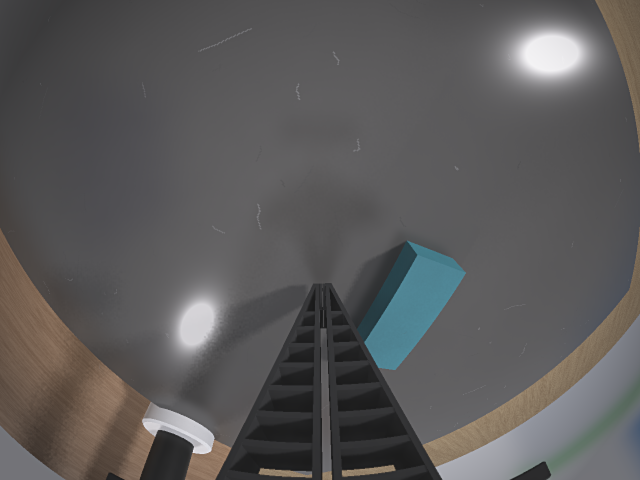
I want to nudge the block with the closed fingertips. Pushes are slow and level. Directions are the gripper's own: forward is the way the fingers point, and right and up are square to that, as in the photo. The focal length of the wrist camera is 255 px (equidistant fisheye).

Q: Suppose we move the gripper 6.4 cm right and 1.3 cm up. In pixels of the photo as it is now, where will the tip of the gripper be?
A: (449, 264)

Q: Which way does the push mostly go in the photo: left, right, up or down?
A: right

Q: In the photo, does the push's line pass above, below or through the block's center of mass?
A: Above it

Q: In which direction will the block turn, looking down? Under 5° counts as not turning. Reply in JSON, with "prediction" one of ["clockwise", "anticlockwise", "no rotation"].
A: {"prediction": "clockwise"}

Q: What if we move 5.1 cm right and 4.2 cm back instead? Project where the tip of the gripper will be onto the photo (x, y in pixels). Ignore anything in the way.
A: (454, 346)
